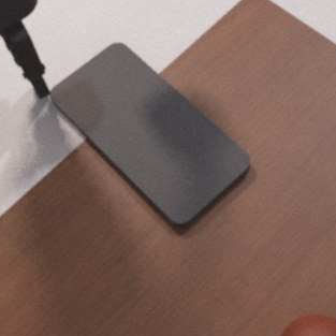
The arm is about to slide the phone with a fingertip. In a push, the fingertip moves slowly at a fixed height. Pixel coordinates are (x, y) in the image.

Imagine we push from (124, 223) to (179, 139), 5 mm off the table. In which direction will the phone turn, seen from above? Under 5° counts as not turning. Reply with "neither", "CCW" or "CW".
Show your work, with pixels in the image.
In the image, it goes mostly up.
The center of mass is at (147, 128).
The push's line passes right of the center of mass.
Pushing up, right of the center of mass, turns it counterclockwise.
Answer: CCW
